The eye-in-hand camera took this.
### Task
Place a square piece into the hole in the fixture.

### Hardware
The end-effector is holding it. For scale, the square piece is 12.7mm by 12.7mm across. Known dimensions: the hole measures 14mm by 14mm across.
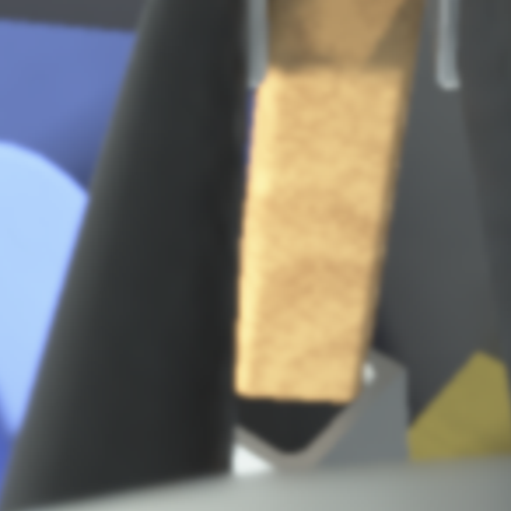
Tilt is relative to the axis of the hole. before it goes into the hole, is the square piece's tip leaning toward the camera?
no
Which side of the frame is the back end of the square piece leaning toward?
Right
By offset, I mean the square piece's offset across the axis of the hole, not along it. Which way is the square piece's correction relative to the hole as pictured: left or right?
Left
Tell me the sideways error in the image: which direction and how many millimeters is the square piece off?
Right, 1.6 mm
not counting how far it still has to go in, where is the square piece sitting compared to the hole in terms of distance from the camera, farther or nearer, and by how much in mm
farther, 2.2 mm
